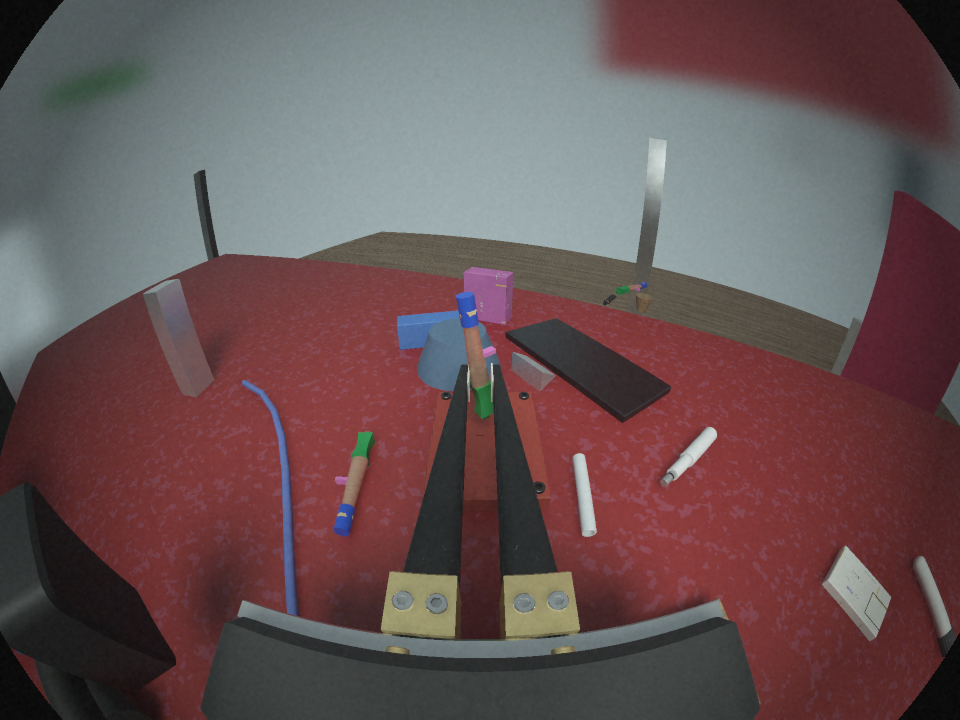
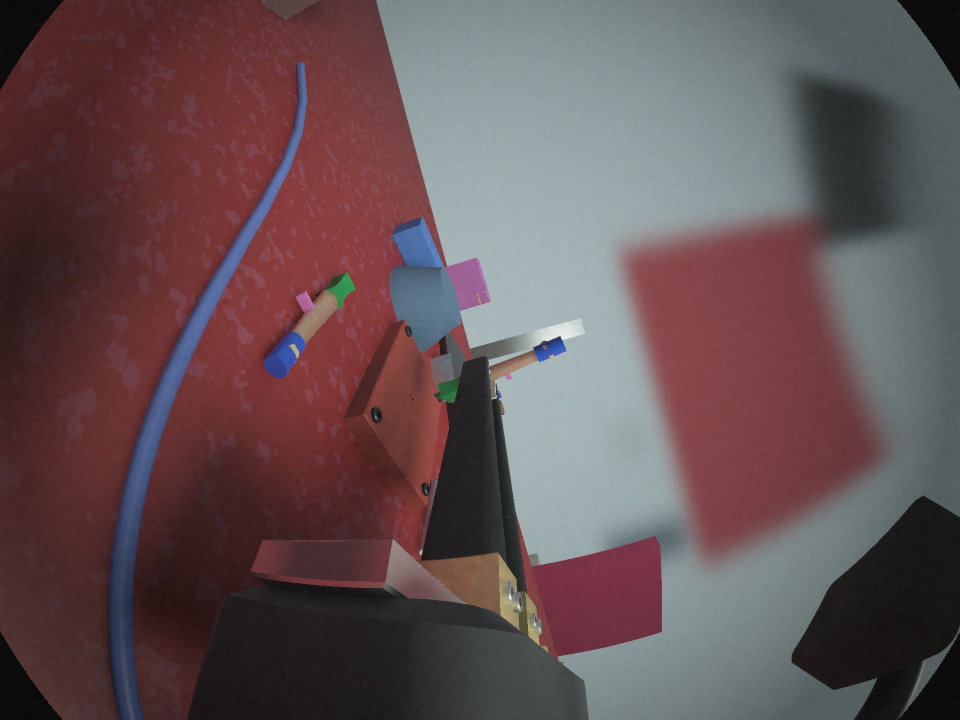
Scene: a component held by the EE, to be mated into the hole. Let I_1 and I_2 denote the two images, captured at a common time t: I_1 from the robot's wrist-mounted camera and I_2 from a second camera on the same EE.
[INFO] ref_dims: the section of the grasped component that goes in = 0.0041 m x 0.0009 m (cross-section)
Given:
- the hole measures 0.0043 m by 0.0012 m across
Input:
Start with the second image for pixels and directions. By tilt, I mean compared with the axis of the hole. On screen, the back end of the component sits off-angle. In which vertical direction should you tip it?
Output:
Down
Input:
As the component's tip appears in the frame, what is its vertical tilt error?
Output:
Tip tilted down
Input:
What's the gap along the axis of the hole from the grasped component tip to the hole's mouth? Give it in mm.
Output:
11.5 mm
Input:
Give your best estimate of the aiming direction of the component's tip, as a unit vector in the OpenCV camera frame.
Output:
[-0.90, 0.38, 0.21]
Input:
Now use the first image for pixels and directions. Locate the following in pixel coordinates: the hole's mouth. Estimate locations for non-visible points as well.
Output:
[480, 435]
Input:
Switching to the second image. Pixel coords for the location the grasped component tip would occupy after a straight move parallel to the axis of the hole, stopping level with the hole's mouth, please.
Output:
[414, 401]
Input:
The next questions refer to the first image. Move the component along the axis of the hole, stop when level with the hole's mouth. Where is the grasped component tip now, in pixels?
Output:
[486, 433]
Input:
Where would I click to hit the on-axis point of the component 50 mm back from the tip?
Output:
[471, 332]
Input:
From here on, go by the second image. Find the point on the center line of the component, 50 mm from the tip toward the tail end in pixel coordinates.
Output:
[528, 358]
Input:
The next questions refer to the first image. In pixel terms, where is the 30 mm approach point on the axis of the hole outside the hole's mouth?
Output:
[480, 390]
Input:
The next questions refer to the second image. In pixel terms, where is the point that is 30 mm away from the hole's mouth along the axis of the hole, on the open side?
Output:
[468, 383]
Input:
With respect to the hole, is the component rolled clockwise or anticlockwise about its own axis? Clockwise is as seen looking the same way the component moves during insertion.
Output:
anticlockwise
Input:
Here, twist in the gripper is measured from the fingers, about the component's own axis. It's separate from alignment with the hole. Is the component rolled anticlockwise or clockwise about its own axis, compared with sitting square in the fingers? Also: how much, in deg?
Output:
Can't tell exactly from this view: somewhere between 21° anticlockwise and 61° anticlockwise. A closer look or another angle would help.
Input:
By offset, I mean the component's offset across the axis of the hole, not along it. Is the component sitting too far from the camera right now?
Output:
Yes
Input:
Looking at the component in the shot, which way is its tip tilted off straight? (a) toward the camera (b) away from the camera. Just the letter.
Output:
b
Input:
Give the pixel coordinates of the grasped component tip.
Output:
[435, 396]
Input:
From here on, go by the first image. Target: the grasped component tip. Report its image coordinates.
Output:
[486, 417]
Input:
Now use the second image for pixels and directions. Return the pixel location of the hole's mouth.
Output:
[412, 398]
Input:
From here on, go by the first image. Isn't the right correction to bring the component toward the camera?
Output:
Yes
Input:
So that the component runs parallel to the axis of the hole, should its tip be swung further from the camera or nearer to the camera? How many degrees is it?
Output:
further, 1°
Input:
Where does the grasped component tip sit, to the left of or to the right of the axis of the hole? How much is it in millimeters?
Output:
right, 3.2 mm
